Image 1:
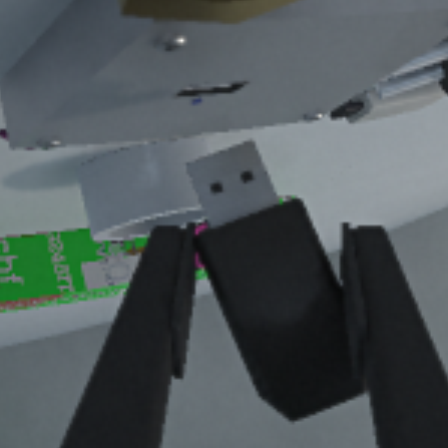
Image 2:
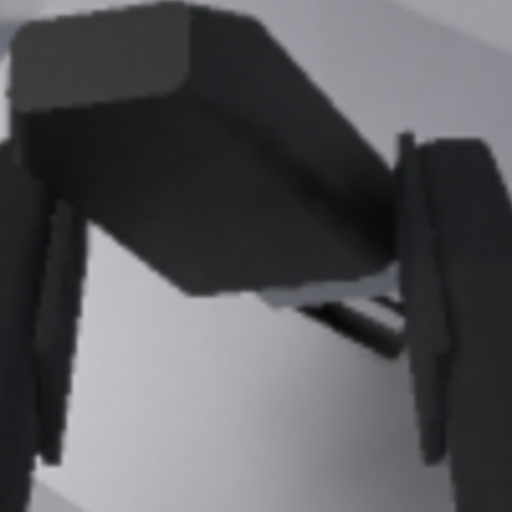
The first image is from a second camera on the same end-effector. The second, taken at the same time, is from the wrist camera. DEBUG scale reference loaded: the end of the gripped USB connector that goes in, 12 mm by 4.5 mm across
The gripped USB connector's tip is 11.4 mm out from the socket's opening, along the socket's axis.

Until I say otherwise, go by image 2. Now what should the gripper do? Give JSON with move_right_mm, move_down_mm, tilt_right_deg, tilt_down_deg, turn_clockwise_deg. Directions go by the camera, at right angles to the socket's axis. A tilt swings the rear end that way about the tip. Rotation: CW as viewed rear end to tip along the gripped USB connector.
{"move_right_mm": -1.8, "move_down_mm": -0.6, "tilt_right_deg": 5, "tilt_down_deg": 3, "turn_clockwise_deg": 35}

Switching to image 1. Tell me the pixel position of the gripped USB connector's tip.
(219, 153)

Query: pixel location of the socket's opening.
(211, 89)

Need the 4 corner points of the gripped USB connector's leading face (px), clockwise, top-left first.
(184, 163), (253, 138), (253, 142), (186, 167)

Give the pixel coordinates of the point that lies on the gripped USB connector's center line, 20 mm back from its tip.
(264, 262)

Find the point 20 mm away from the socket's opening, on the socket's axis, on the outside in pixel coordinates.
(244, 198)

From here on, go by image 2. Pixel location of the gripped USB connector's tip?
(339, 278)

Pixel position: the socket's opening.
(350, 308)

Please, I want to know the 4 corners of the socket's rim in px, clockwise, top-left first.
(308, 254), (426, 315), (394, 363), (277, 300)

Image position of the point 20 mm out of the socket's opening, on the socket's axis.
(290, 245)

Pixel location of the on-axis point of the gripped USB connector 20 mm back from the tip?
(249, 198)

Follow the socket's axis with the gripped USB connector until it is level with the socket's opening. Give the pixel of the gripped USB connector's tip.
(371, 312)

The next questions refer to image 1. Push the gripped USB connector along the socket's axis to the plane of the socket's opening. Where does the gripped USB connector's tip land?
(201, 91)
